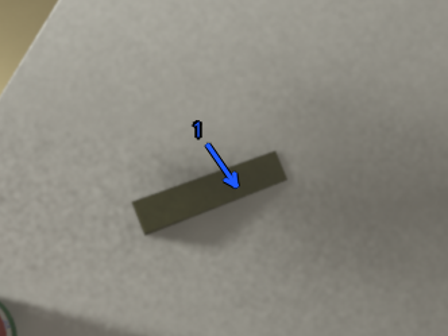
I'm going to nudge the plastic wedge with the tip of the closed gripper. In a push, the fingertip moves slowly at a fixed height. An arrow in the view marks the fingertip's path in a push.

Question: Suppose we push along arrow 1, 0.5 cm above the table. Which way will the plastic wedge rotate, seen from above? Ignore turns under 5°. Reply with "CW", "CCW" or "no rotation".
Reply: CW
